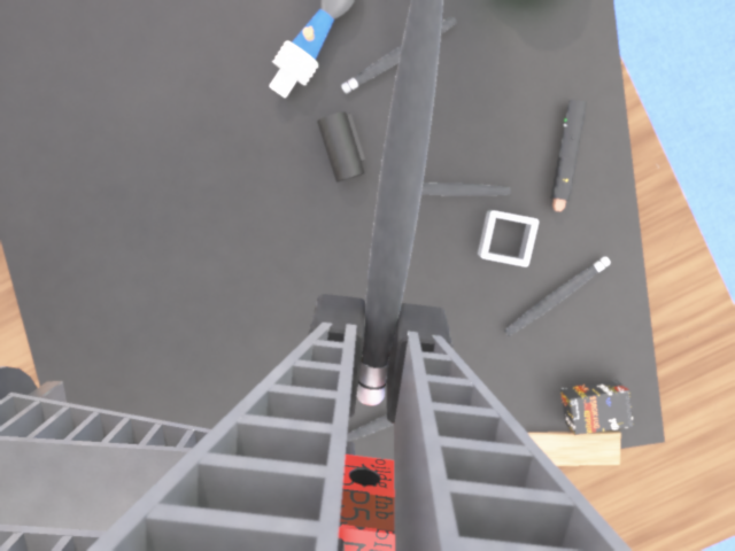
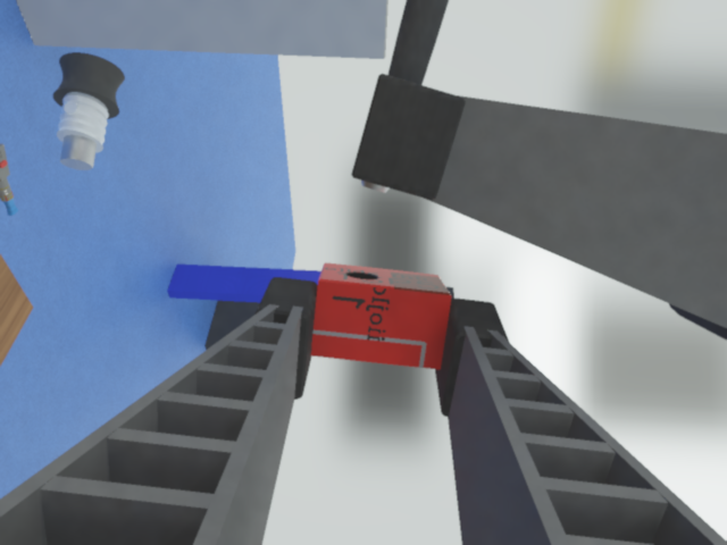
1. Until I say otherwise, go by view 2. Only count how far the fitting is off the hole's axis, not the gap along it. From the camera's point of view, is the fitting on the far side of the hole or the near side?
The near side

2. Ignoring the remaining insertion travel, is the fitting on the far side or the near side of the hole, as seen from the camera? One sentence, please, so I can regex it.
It is on the near side.

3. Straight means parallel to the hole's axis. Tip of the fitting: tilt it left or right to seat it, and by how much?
Right by 9°
